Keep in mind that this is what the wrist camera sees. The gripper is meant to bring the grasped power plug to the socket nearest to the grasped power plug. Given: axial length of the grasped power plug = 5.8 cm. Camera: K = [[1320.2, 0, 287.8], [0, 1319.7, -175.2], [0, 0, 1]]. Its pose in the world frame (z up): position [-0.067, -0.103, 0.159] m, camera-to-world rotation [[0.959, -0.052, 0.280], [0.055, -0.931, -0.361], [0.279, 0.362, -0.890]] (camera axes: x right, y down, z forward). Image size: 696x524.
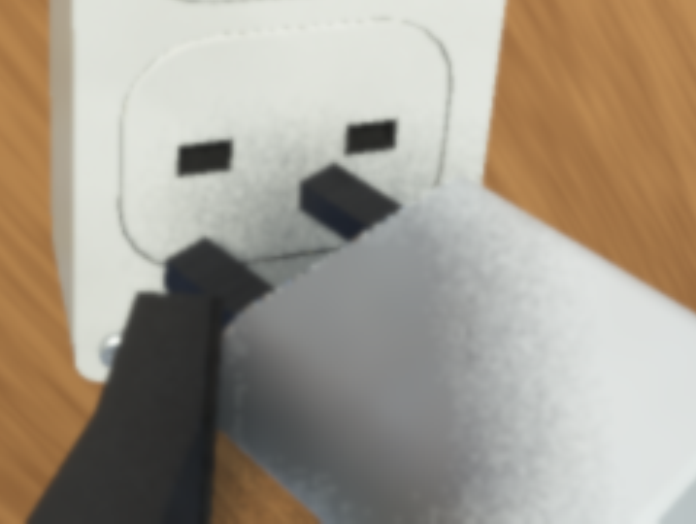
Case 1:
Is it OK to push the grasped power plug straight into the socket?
No. Tilt the grasped power plug's rear end 26° to the left and 13° toward the viewer, pivoting on its tip. Shift the grasped power plug 7.9 mm to the right and 0.7 mm toward the viewer. Then push it straight in.

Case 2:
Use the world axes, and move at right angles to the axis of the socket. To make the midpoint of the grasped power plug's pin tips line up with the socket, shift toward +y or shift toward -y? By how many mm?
3.7 mm +y

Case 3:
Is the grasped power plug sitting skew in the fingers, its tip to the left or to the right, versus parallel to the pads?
left

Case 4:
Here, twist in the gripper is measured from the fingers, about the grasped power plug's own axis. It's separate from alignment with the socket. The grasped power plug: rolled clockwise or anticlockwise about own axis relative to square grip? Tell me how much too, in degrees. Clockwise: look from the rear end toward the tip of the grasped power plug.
1° clockwise

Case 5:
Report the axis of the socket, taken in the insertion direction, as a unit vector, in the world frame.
[0.00, 0.00, -1.00]

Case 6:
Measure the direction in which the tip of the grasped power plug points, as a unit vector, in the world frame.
[-0.48, 0.02, -0.88]

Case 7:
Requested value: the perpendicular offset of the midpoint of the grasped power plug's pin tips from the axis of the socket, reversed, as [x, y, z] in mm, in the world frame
[7.0, 3.7, 0.0]

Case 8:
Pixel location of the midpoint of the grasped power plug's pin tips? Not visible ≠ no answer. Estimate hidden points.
(250, 219)

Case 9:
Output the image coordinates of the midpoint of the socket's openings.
(289, 147)

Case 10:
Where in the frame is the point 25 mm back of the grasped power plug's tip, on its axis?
(409, 333)

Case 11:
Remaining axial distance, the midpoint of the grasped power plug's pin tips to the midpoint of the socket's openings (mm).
8.2 mm

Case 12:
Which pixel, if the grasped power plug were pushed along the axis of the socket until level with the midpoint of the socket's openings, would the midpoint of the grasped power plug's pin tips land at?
(234, 178)

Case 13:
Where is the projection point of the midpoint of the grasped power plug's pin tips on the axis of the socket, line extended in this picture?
(308, 186)
